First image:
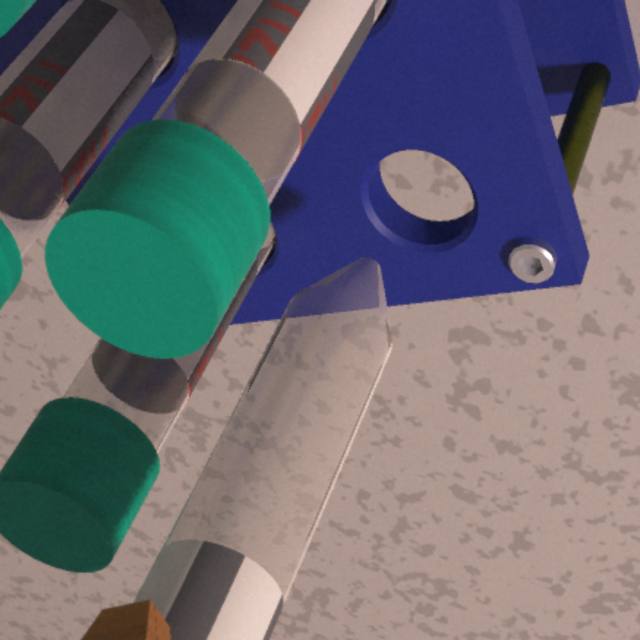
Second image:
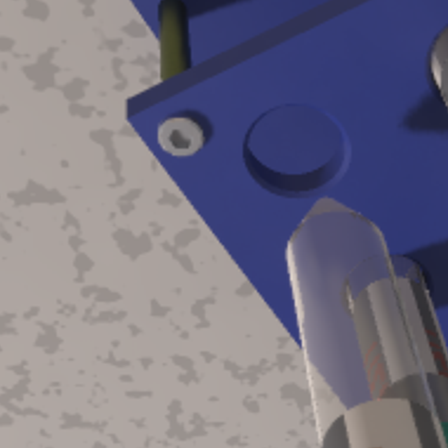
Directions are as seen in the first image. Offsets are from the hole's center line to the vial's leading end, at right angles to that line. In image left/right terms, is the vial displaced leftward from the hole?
Yes
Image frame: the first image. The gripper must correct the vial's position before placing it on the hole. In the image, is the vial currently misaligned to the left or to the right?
To the left
